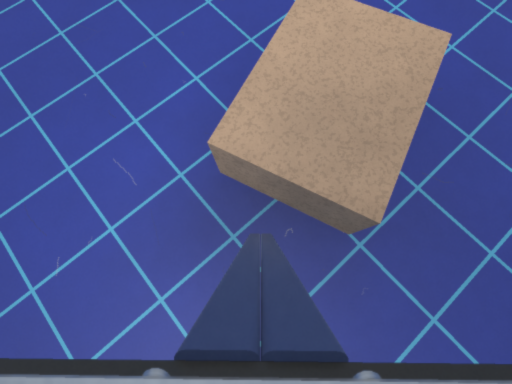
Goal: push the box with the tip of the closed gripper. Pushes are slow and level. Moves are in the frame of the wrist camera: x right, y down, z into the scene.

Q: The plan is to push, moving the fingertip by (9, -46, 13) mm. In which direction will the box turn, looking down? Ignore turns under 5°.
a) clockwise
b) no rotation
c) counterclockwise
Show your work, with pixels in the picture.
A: The push goes from (260, 239) to (277, 142).
In the picture, it goes mostly up.
The center of mass is at (327, 108). Projected to the push's height, it's at (329, 103).
The push's line passes left of the center of mass.
Pushing up, left of the center of mass, turns it clockwise.
Answer: a
